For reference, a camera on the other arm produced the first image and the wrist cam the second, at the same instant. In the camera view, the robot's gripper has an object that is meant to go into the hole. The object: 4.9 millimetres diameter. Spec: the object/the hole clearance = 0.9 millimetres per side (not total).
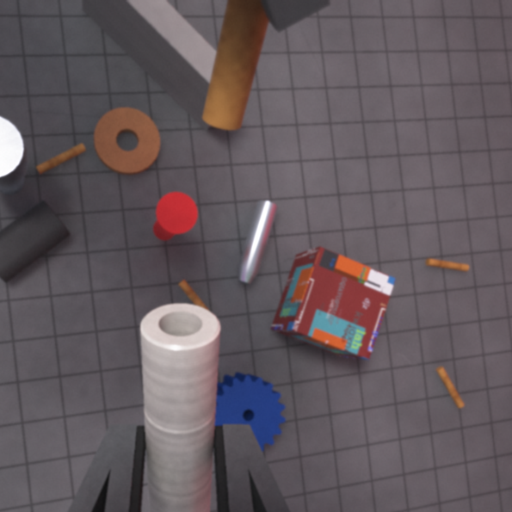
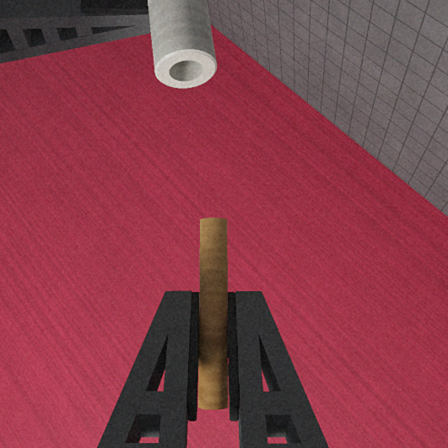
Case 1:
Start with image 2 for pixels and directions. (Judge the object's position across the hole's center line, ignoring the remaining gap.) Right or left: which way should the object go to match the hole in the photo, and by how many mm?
Left, 1.3 mm

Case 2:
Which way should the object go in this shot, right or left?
It should go left.

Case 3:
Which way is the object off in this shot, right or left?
It's off to the right.

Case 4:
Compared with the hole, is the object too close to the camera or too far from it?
Too far

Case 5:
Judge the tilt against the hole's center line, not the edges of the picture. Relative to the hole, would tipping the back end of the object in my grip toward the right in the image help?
Yes

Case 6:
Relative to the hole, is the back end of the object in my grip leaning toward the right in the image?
No

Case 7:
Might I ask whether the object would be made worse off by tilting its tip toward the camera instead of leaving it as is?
Yes

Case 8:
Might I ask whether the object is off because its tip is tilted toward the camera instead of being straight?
Yes
